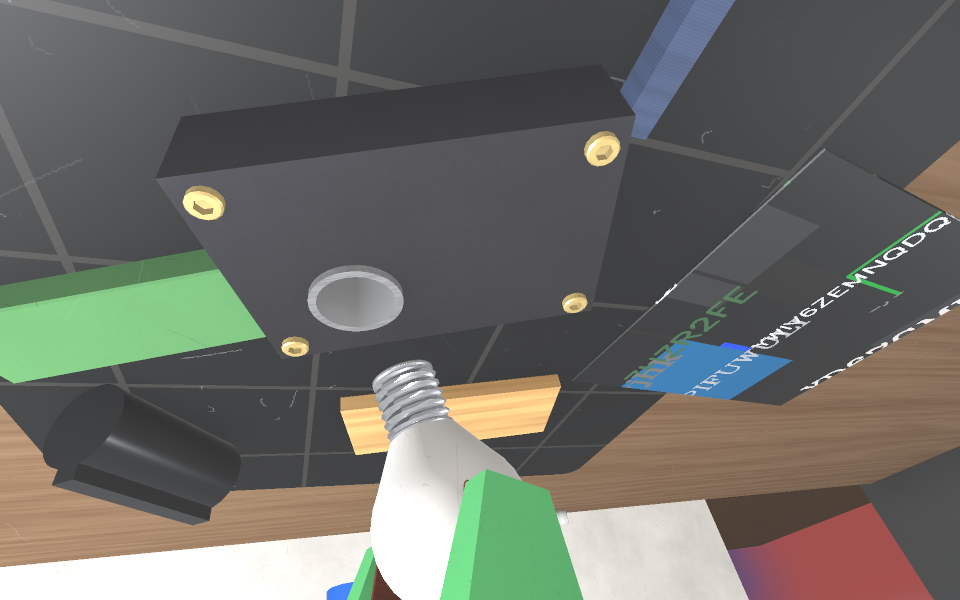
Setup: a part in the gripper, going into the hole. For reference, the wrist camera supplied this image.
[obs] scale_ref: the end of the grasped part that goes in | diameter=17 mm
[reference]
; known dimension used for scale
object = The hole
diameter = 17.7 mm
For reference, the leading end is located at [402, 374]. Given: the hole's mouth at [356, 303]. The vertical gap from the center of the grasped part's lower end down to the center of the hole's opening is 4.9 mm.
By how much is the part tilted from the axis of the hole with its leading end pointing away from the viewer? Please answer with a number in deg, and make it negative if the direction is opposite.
-8
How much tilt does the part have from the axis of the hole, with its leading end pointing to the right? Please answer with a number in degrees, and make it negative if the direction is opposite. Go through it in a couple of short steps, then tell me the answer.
Leading end at [402, 374]
30 mm back along its center line: [440, 485]
If it were straight, that would be at [410, 488]
The difference has a component of 31.7 px to the right
At about 4.35 px/mm, that's 31.7 / 4.35 = 7.3 mm
Its back end leans asin(7.3 / 30) = 14° that way, so its leading end points to the left
=> -14
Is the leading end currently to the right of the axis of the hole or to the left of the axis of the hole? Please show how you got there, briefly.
Leading end at [402, 374], hole at [356, 303]
Gap along the axis ≈ 4.9 mm
Pushed straight in, it lands at [401, 358]
Its miss has a component of 41.8 px to the right
Scale that way ≈ 4.1 px/mm
Offset = 41.8 / 4.1 = 10.2 mm
=> Right
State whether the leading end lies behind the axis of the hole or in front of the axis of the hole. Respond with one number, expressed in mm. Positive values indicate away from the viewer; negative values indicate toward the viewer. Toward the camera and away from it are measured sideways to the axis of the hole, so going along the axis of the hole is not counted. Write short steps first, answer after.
Leading end at [402, 374], hole at [356, 303]
Gap along the axis ≈ 4.9 mm
Pushed straight in, it lands at [401, 358]
Its miss has a component of 56.9 px away from the viewer
Scale that way ≈ 2.38 px/mm
Offset = 56.9 / 2.38 = 23.9 mm
=> +23.9
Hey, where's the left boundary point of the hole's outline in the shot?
[316, 305]
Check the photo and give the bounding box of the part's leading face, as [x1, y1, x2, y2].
[373, 359, 429, 388]
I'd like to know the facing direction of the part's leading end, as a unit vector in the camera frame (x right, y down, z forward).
[-0.37, -0.82, 0.43]
